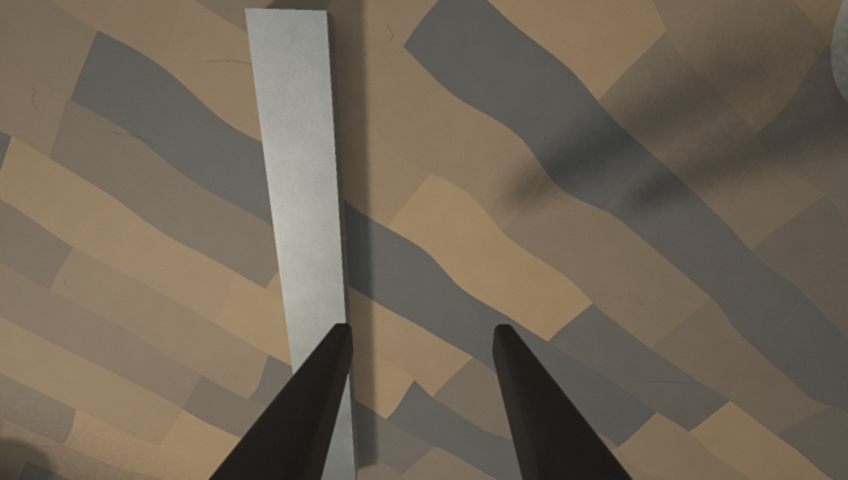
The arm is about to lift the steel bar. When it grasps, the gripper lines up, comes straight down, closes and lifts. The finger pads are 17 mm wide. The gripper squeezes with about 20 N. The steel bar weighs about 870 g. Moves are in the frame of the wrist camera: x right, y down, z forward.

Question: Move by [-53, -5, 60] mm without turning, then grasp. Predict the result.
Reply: It's held firmly, and lifts cleanly.
